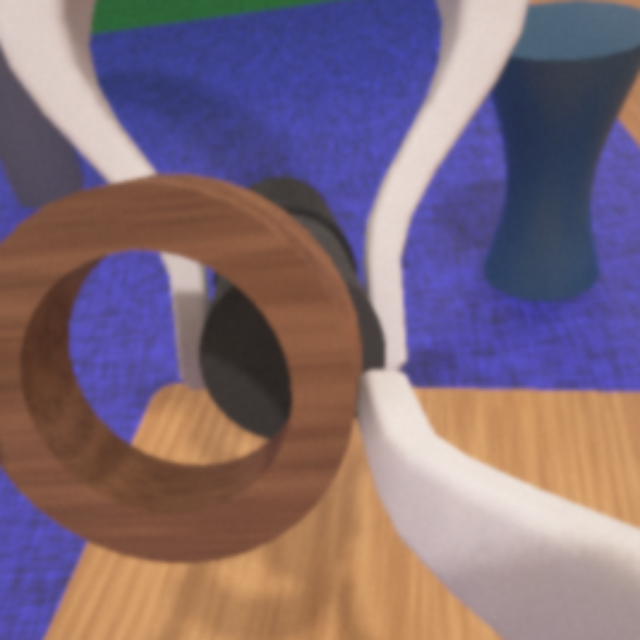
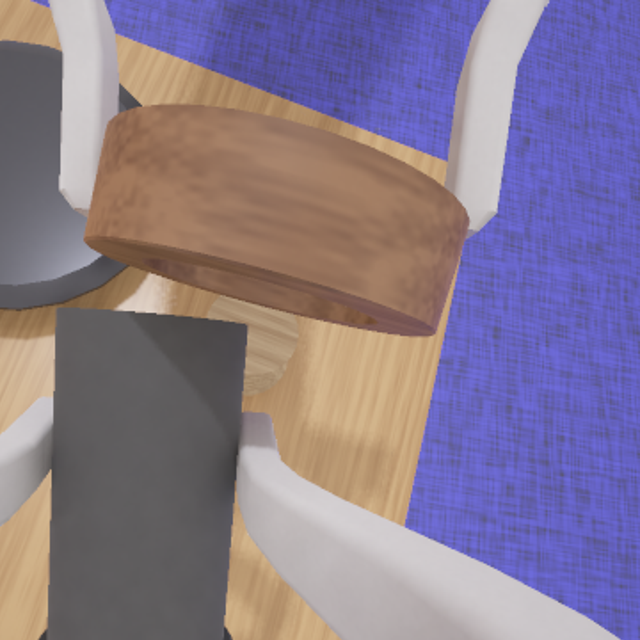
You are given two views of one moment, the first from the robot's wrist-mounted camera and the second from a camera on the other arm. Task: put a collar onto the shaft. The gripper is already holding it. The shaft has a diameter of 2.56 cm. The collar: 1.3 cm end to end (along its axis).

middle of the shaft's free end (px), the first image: [293, 357]
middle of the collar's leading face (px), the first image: [185, 354]
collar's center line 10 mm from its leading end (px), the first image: [161, 381]
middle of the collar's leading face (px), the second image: [259, 294]
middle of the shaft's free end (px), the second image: [155, 317]
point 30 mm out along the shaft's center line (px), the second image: [168, 80]
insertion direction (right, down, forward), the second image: [-0.08, 0.99, 0.14]
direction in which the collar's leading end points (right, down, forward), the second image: [-0.25, 0.96, 0.15]
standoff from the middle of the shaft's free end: 4.1 mm
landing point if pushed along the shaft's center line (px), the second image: [257, 325]
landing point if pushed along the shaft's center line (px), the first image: [189, 344]

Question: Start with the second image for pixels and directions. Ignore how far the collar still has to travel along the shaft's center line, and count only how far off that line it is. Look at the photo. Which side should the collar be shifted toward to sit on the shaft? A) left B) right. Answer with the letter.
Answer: A

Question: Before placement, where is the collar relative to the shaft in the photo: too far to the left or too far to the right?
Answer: It's too far to the right.

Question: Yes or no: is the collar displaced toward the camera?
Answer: Yes

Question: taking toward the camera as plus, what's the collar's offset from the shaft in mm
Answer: +3.3 mm

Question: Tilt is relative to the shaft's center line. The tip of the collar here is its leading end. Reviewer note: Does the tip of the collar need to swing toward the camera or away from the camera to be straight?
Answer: The tip needs to swing 2° toward the camera.

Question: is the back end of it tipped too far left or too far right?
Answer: right
